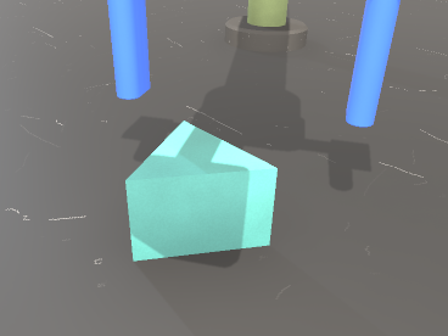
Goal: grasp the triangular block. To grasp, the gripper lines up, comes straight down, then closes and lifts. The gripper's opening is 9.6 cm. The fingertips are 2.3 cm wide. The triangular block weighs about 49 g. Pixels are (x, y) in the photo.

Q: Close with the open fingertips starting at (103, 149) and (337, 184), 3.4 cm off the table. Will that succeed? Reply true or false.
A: true
